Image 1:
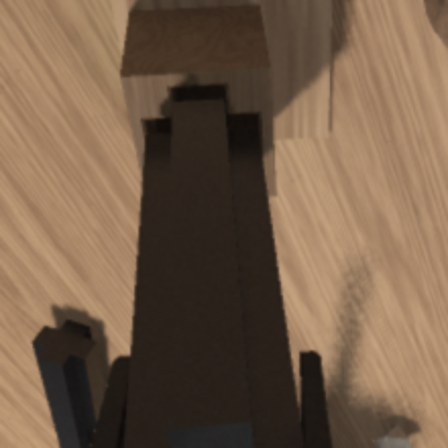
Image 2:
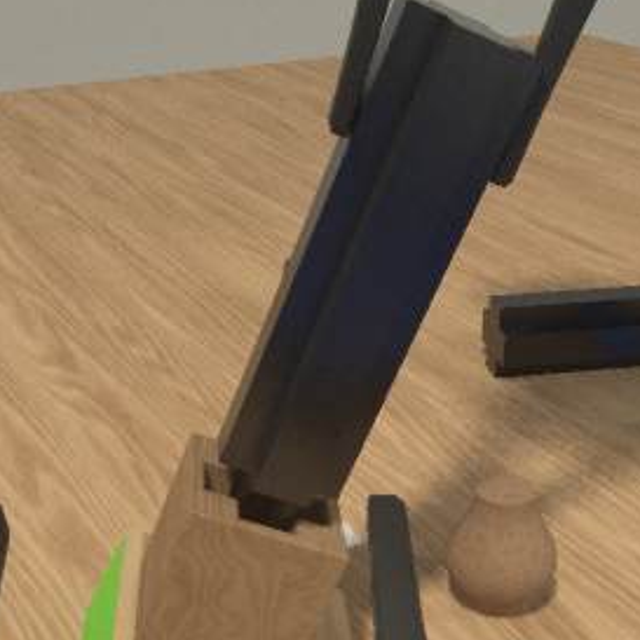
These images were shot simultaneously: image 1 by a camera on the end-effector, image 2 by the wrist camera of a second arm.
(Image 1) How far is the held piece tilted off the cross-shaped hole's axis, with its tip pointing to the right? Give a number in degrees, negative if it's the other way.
-0.3
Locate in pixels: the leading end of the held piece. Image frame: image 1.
(205, 153)
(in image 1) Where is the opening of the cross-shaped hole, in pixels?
(204, 141)
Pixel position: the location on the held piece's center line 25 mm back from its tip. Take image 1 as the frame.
(207, 202)
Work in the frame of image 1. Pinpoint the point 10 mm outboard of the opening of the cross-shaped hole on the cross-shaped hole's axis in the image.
(205, 159)
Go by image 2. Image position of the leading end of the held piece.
(277, 468)
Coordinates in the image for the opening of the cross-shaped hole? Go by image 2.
(267, 492)
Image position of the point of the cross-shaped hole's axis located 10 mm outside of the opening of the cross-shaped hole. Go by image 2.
(281, 460)
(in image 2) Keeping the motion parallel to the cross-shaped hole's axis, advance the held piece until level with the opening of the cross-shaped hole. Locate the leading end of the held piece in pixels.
(267, 491)
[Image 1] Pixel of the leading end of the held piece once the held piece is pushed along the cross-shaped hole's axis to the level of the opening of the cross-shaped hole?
(204, 140)
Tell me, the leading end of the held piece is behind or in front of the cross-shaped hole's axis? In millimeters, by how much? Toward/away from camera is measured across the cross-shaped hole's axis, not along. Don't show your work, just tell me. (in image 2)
behind, 0.4 mm
